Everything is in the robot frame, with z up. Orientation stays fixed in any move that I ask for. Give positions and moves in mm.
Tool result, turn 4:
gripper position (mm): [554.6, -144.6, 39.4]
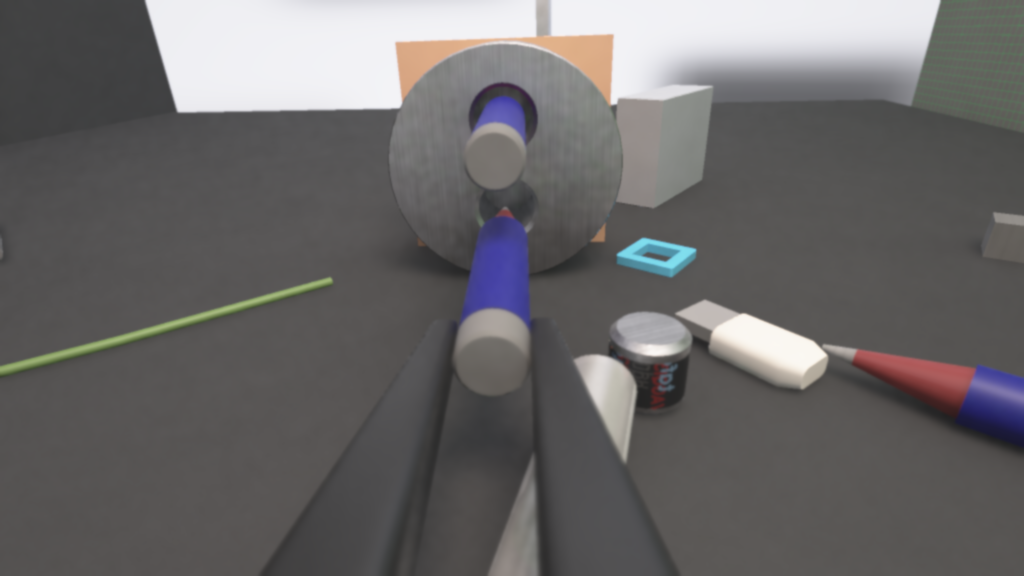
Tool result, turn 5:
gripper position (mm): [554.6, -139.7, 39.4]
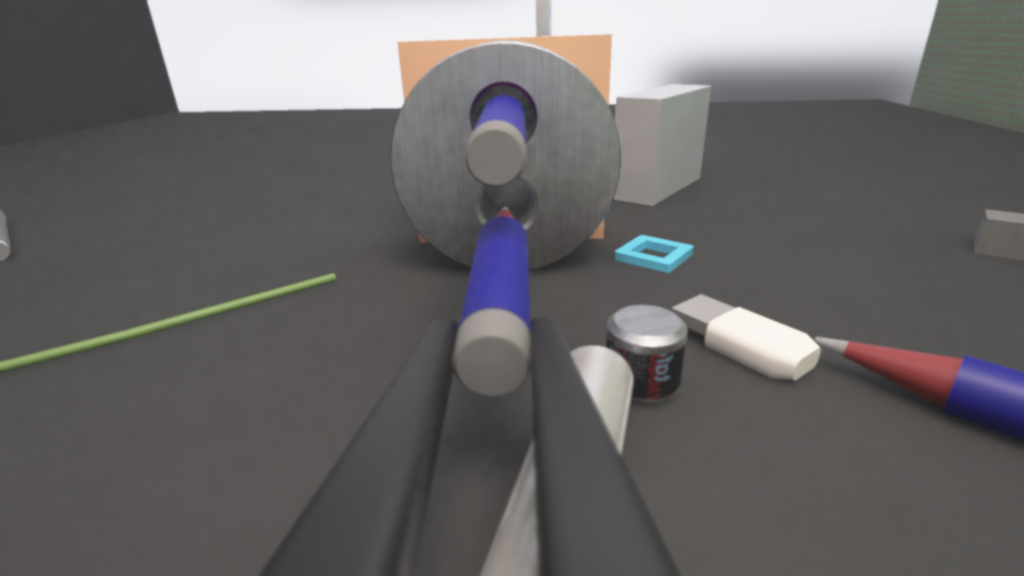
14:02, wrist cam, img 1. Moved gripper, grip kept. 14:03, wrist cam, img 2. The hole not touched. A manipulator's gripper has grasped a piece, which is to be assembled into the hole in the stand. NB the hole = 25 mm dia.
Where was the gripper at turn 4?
[554.6, -144.6, 39.4]
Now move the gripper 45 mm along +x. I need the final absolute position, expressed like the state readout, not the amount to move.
[599.6, -139.7, 39.4]
